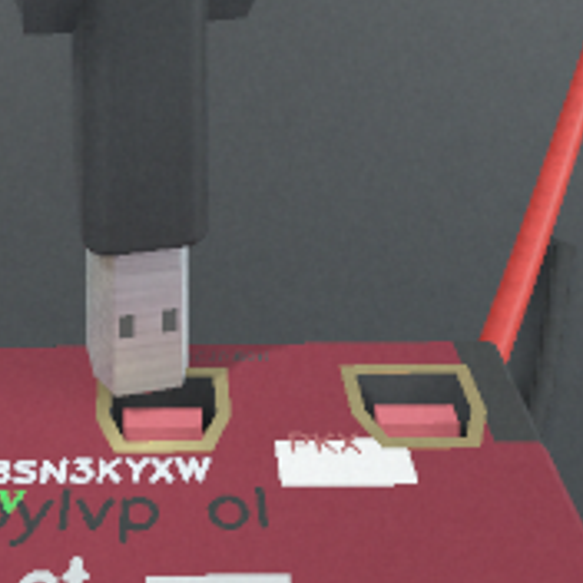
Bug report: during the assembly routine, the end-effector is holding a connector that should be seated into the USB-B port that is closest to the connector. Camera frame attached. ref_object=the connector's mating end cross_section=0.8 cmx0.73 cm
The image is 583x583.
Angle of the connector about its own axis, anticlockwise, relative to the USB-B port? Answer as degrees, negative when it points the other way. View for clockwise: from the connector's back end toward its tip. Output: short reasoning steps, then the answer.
Across its tip, its midline runs from (93, 373) to (185, 359)
Matched to the USB-B port, that would run from (92, 367) to (187, 366)
So it's rolled about 12° anticlockwise
=> 12
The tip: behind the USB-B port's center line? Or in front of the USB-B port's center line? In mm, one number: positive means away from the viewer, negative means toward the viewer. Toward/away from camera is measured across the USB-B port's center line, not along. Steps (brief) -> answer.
Tip at (139, 366), USB-B port at (163, 407)
Gap along the axis ≈ 1.4 mm
Pushed straight in, it lands at (139, 383)
Its miss has a component of 25.2 px away from the viewer
Scale that way ≈ 7.87 px/mm
Offset = 25.2 / 7.87 = 3.2 mm
=> 3.2
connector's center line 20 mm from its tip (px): (138, 128)
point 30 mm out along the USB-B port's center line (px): (160, 39)
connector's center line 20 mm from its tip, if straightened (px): (138, 128)
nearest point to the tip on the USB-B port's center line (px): (163, 390)
